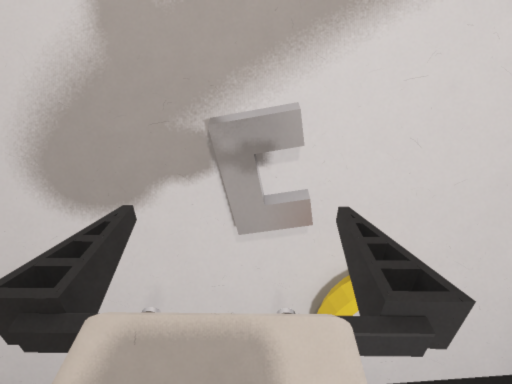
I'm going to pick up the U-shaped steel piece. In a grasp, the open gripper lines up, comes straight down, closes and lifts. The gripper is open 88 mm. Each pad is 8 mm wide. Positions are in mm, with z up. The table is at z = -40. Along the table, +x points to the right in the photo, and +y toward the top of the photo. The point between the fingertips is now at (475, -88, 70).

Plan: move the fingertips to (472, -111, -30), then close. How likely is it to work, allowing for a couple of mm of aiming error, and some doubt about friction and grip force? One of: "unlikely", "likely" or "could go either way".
likely
